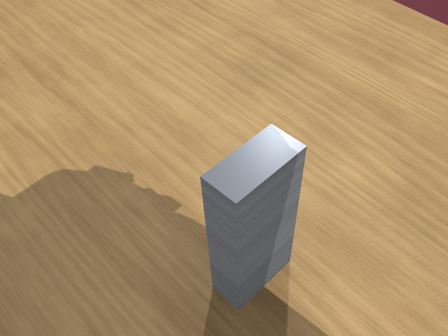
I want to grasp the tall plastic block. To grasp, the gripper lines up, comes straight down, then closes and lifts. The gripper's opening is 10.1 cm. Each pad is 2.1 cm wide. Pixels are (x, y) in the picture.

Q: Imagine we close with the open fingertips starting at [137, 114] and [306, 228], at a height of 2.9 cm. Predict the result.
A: A finger catches its edge, and pushes it aside.
